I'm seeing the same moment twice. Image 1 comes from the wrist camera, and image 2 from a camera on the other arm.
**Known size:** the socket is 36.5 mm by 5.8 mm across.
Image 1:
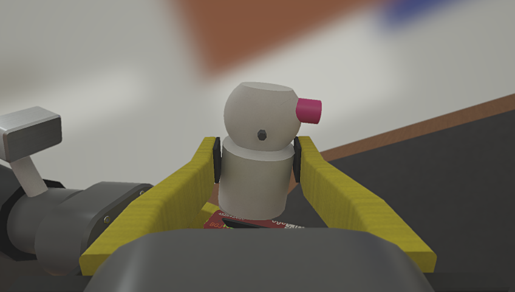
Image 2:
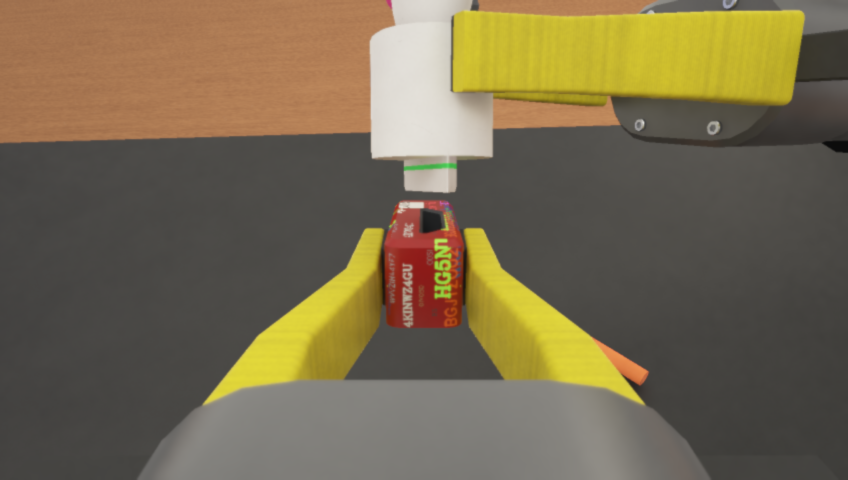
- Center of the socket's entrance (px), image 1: (249, 227)
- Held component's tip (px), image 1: (250, 214)
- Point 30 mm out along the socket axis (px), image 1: (249, 181)
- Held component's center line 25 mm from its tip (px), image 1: (255, 176)
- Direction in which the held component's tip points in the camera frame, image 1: [-0.12, 0.90, 0.41]
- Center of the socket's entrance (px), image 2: (432, 219)
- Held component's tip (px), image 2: (431, 191)
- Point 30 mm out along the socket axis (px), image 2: (432, 117)
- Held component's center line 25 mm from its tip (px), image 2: (431, 105)
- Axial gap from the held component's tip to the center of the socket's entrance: 8.5 mm
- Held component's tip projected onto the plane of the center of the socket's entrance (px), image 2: (431, 219)
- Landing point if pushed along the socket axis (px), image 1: (250, 227)
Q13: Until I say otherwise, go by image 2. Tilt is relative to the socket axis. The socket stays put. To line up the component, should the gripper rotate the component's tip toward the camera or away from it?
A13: Rotate the tip 7° away from the camera.
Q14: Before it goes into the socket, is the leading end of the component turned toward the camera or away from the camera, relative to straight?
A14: toward
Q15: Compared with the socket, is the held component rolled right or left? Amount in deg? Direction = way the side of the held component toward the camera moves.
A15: 21° right
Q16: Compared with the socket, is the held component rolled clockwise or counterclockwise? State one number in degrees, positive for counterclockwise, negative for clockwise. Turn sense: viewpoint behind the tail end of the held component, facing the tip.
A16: 21
